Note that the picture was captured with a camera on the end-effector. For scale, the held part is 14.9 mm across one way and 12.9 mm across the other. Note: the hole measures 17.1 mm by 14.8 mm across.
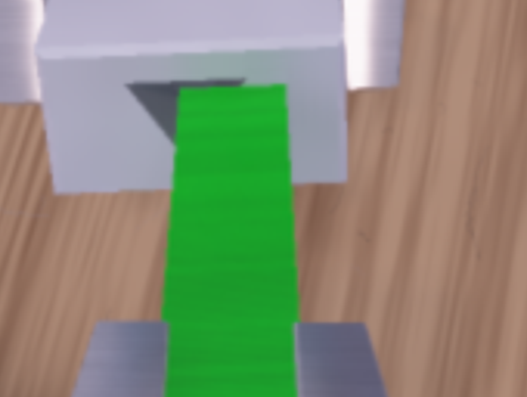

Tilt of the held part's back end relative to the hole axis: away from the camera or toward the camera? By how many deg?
0°
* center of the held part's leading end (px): [234, 112]
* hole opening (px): [187, 110]
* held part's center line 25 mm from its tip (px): [233, 227]
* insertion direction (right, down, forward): [-0.01, -0.45, 0.90]
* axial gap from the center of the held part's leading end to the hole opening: 0.1 mm
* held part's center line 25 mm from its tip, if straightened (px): [233, 227]
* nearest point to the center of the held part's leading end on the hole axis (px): [187, 111]
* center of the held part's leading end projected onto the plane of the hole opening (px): [234, 111]
